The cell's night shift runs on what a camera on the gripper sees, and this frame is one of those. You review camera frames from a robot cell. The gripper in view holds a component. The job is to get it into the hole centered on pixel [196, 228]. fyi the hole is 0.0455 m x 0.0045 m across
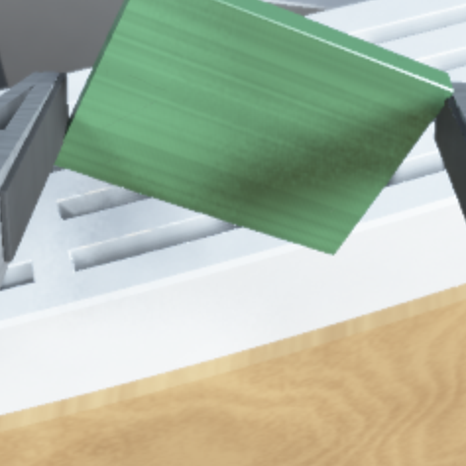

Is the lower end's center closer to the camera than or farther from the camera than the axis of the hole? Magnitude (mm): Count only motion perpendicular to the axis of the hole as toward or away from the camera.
Closer, 16 mm

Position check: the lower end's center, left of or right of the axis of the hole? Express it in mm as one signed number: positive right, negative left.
1

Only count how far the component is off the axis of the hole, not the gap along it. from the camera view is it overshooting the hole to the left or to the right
to the right

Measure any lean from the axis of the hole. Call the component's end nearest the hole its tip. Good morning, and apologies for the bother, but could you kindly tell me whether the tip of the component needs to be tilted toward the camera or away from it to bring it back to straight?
Away

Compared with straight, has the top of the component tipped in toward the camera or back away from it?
It has tipped 5 degrees back away from the camera.

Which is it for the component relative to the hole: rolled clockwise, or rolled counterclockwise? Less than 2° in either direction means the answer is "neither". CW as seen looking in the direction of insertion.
Clockwise

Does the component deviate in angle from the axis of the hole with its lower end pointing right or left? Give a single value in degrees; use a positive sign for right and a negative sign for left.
-28

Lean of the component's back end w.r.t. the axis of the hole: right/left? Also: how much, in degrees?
Right, 28°
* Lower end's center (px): [197, 204]
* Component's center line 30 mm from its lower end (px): [287, 55]
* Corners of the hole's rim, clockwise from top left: [69, 250], [313, 185], [322, 204], [74, 271]
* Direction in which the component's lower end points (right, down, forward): [-0.43, 0.73, 0.53]
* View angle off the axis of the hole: 36°
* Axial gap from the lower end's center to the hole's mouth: 28 mm
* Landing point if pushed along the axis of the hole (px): [211, 304]
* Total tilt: 29°
